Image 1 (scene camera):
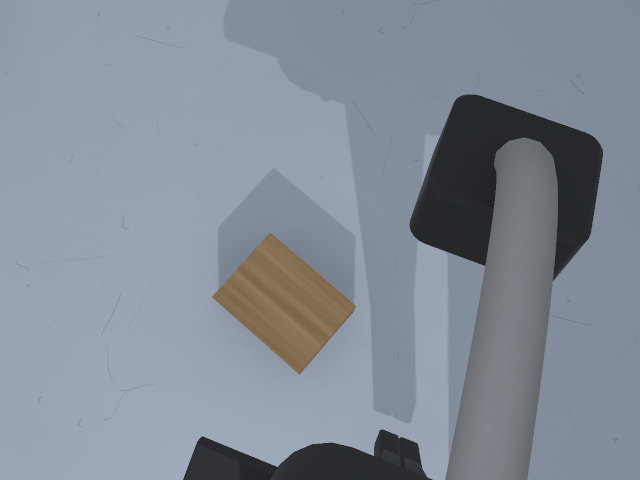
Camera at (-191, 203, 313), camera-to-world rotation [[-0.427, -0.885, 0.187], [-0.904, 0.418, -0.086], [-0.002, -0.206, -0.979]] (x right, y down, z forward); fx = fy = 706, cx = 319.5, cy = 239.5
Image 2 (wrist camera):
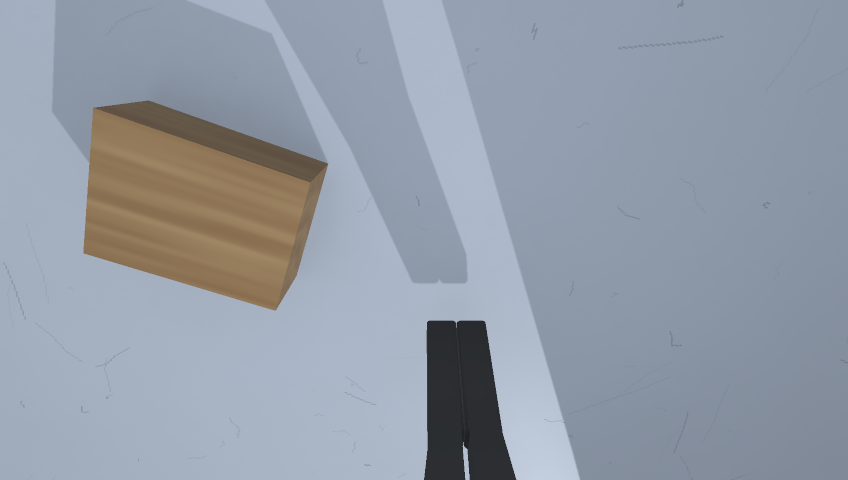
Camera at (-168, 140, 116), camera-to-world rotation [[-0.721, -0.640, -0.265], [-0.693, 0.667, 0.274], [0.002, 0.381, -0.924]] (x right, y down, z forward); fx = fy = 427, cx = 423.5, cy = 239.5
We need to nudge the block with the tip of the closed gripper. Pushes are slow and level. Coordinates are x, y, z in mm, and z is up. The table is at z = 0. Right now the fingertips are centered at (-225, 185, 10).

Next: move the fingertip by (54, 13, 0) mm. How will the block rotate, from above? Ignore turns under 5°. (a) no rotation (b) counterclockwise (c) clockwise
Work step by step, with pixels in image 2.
The push goes from (455, 329) to (279, 238).
In image 2, it goes mostly left.
The center of mass is at (212, 206).
The push's line passes through the center of mass.
Pushing left, through the center of mass, slides it with almost no turn.
Answer: a
